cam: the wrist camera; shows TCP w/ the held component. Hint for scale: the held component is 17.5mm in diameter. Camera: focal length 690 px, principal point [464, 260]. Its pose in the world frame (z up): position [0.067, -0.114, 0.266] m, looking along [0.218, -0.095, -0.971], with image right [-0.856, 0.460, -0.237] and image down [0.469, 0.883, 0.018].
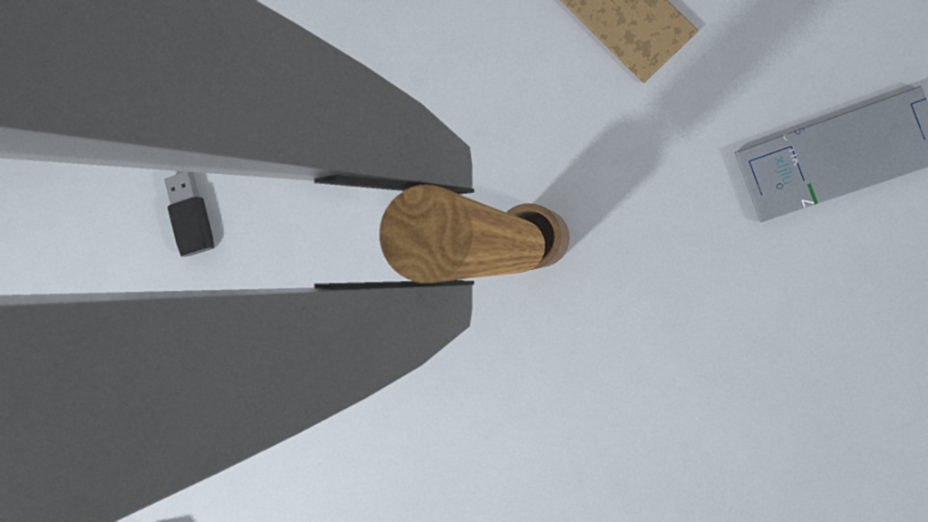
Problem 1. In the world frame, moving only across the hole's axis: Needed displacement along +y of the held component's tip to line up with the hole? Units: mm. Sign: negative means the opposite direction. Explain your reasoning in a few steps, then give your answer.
Move right ≈ 1.2 mm, along [-0.88, 0.47, 0.00]
Move toward the bottom of the picture ≈ -3.3 mm, along [0.47, 0.88, 0.00]
y: 1.2 × 0.47 + -3.3 × 0.88 = -2.3 mm
Answer: -2.3
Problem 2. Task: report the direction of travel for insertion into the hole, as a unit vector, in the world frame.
[0.00, 0.00, -1.00]
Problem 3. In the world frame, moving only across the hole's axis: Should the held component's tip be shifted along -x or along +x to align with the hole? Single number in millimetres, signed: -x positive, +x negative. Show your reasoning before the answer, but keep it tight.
Move right ≈ 1.2 mm, along [-0.88, 0.47, 0.00]
Move toward the bottom of the picture ≈ -3.3 mm, along [0.47, 0.88, 0.00]
x: 1.2 × -0.88 + -3.3 × 0.47 = -2.6 mm
Answer: +2.6
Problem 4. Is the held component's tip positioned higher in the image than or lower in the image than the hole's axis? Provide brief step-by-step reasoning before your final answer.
Leading end at [517, 246], hole at [528, 236]
Gap along the axis ≈ 14.2 mm
Pushed straight in, it lands at [524, 246]
Its miss has a component of 9.5 px toward the bottom of the picture
Scale that way ≈ 2.91 px/mm
Offset = 9.5 / 2.91 = 3.3 mm
Answer: lower
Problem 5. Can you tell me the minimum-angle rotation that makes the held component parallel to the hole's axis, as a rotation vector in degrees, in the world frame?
[-1, 1, 0]
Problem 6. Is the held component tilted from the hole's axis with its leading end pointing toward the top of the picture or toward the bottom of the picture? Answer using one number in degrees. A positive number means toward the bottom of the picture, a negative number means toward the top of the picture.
+1
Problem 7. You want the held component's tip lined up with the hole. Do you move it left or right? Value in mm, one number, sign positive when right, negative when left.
+1.2
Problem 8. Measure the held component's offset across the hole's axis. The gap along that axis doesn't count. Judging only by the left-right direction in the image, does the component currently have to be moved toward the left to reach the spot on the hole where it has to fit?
No
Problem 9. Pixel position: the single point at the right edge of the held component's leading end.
[544, 246]
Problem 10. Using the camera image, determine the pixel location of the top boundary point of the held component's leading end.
[517, 219]
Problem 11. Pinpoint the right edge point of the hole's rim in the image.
[554, 236]
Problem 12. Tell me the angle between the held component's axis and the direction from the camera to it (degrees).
9°
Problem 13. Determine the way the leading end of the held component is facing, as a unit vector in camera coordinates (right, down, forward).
[0.24, 0.00, 0.97]
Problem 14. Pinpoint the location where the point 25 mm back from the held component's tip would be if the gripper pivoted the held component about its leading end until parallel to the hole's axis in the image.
[503, 245]
